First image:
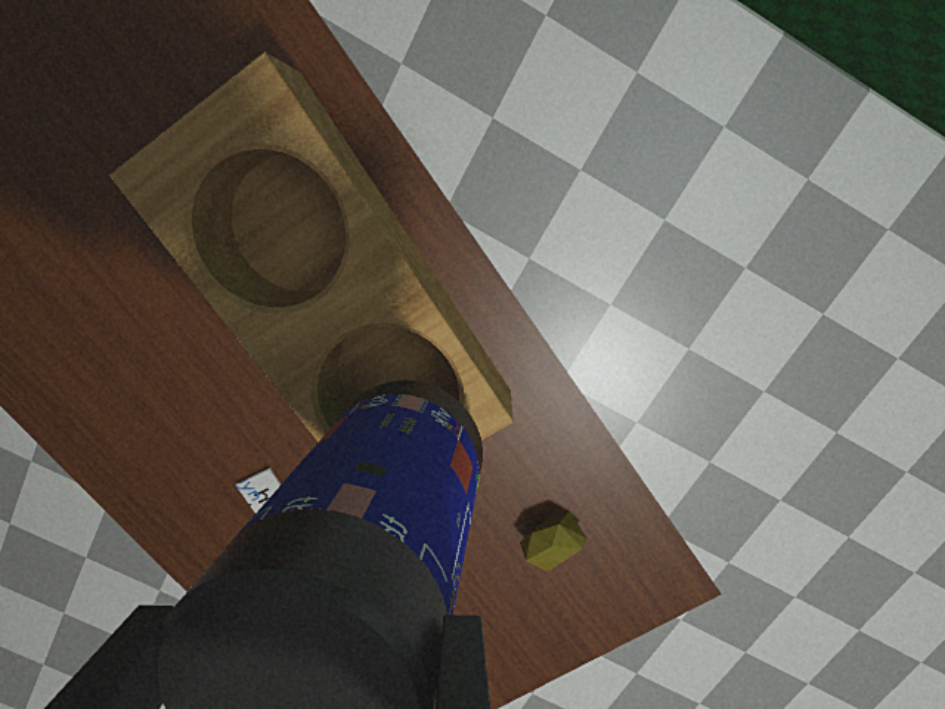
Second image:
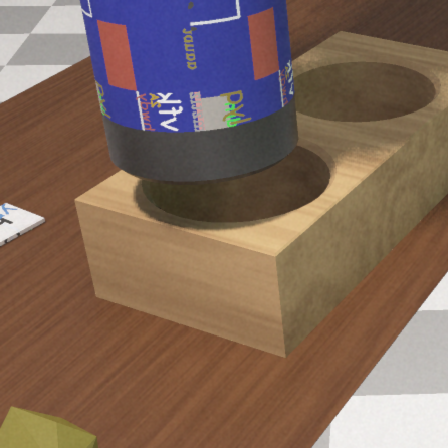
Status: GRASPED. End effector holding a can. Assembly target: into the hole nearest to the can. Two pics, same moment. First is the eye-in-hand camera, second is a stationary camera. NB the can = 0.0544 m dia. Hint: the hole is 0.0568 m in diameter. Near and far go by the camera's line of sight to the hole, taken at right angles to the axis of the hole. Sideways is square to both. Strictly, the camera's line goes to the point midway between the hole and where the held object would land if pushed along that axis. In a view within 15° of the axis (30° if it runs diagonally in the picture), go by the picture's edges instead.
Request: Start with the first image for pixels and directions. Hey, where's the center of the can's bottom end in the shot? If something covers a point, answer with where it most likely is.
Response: (410, 448)

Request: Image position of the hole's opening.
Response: (387, 397)

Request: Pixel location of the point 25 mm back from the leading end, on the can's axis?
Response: (394, 480)

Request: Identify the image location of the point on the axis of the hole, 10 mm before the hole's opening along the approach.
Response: (382, 407)

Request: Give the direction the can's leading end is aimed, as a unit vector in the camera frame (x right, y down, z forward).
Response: [0.11, -0.27, 0.96]

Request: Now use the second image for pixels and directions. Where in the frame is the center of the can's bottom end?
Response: (206, 149)

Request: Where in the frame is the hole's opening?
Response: (240, 173)

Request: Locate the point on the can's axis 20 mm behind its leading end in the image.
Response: (197, 84)

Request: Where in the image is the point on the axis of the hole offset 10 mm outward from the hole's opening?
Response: (236, 145)

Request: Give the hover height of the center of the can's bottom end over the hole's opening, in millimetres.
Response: 16.9

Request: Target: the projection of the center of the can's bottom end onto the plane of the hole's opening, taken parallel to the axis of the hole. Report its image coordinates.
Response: (213, 199)

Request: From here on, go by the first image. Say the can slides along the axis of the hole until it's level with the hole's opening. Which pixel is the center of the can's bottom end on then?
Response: (416, 428)

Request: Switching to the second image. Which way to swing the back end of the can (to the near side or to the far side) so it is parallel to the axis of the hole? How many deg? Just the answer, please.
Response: 4° to the near side

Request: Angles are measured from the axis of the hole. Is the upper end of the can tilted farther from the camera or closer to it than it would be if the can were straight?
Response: farther

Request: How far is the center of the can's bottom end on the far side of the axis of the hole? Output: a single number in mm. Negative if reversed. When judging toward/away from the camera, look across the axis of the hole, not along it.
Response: -14.7
